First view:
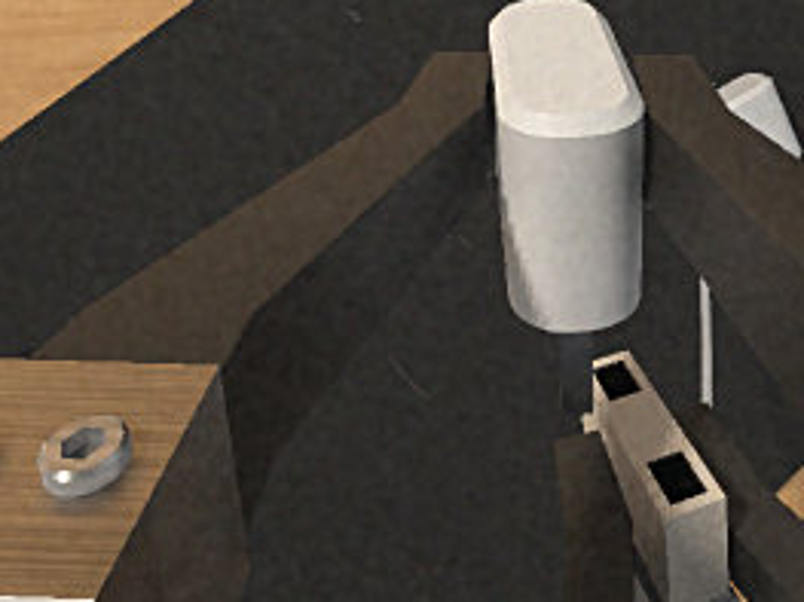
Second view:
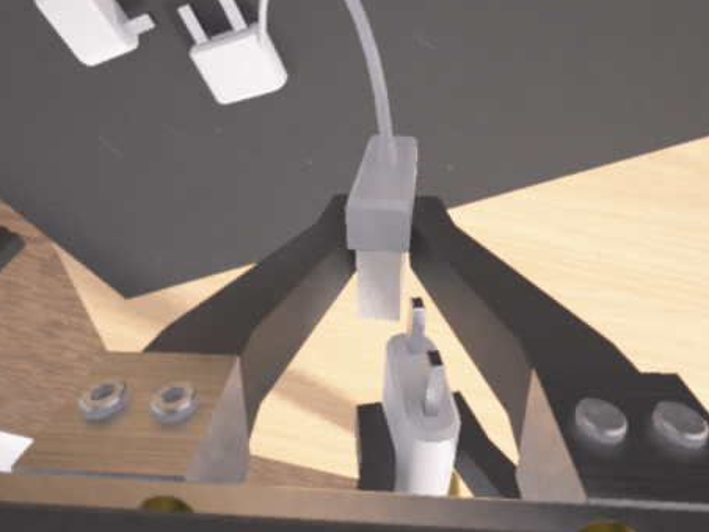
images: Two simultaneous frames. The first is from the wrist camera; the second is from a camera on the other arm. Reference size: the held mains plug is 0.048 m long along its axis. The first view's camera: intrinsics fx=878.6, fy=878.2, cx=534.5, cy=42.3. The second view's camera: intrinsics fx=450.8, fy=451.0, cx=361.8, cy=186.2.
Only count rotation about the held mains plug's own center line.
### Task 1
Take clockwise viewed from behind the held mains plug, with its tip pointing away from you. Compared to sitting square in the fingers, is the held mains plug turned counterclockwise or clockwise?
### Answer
counterclockwise
